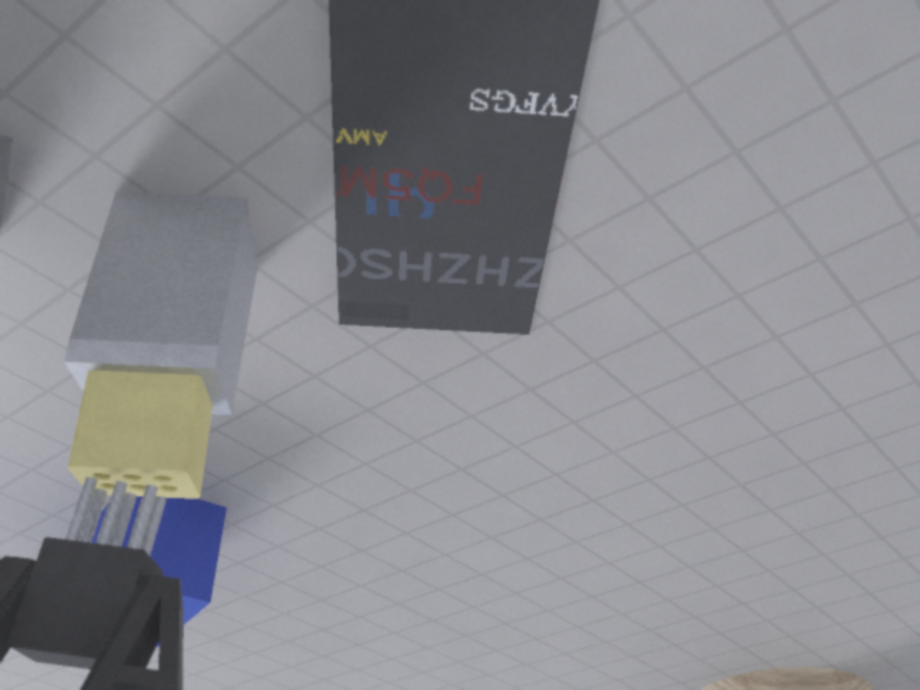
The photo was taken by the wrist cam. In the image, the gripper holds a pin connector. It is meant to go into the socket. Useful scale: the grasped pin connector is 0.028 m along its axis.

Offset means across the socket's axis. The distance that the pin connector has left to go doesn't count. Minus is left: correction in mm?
1.4 mm
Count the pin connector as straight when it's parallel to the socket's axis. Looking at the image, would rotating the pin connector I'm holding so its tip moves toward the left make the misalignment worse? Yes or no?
No
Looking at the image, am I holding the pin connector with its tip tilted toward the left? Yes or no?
No
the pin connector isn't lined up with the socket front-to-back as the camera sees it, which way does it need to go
back, away from the camera
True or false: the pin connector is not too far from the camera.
True
